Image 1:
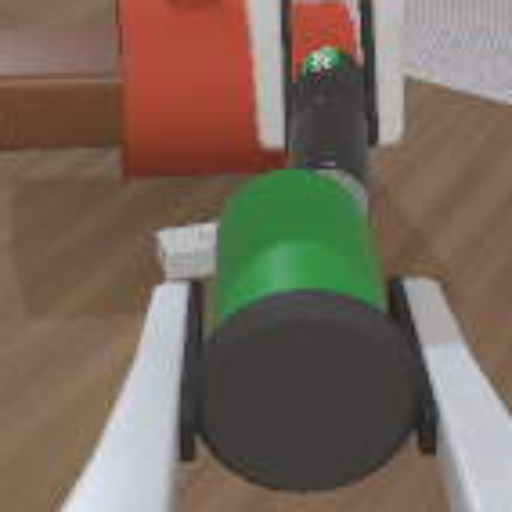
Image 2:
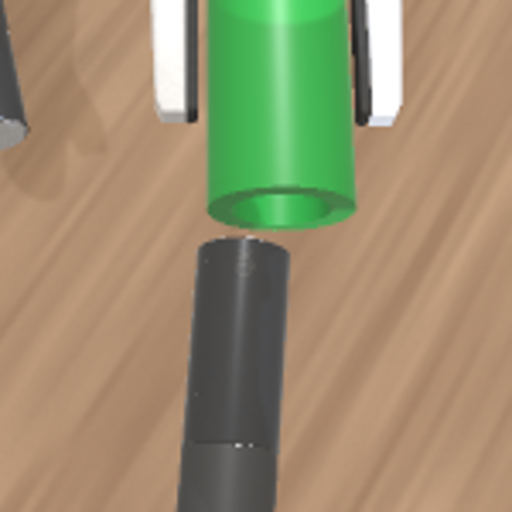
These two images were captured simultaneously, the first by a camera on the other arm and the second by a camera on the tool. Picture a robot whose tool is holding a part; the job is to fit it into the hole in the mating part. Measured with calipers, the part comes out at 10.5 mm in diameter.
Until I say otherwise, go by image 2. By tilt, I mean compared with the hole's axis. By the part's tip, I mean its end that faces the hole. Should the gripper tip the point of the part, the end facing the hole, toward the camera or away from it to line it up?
Toward the camera
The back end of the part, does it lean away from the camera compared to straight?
No
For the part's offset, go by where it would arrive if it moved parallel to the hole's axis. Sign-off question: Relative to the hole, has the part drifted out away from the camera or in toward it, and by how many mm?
In toward the camera, 2.1 mm
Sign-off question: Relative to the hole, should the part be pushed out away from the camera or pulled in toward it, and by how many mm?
Out away from the camera, 2.1 mm
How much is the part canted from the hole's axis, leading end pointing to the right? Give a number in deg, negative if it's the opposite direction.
4
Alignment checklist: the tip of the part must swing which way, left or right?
left
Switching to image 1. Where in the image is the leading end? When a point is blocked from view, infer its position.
(327,206)
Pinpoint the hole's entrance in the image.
(291,239)
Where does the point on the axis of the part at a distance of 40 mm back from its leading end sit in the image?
(329,89)
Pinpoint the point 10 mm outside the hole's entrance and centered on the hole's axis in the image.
(288,205)
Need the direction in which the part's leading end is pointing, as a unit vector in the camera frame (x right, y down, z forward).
[-0.07, 0.27, -0.96]
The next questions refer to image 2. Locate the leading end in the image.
(243,250)
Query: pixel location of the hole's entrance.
(281,210)
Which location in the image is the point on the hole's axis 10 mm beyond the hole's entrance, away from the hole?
(283,295)
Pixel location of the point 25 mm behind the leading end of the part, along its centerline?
(228,473)
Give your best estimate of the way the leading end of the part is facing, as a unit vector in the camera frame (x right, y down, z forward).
[0.08, -0.95, 0.29]
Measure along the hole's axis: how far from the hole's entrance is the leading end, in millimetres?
5.3 mm
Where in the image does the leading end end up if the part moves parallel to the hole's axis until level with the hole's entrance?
(243,205)
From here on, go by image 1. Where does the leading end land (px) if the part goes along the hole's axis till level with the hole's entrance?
(331,224)
